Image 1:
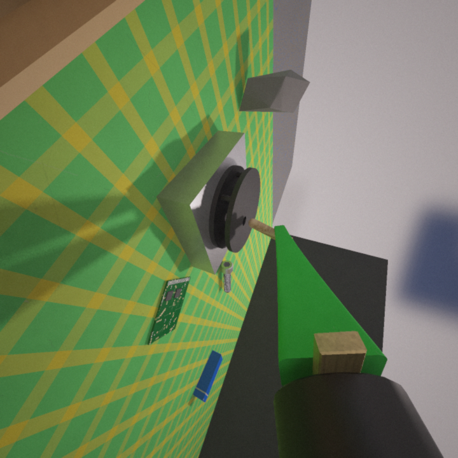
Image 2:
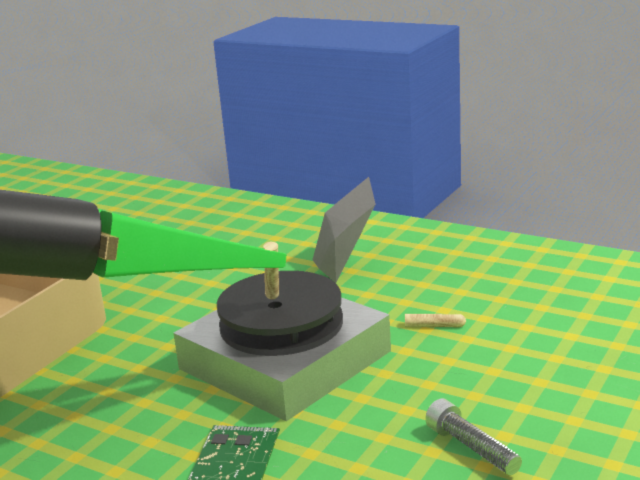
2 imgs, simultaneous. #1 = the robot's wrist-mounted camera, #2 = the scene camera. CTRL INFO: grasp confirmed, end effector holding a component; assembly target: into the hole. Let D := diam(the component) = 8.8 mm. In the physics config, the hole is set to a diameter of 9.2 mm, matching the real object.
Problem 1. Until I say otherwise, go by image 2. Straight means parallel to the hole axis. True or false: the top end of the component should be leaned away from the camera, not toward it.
True
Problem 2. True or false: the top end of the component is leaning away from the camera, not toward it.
False
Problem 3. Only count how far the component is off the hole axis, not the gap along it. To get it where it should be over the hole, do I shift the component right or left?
right
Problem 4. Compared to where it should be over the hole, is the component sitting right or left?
left
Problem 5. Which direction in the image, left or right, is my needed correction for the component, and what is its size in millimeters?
Right, 1 mm
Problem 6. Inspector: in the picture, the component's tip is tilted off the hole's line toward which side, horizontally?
Left
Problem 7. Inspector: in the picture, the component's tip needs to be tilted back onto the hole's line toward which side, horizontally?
Right
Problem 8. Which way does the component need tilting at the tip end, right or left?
Right
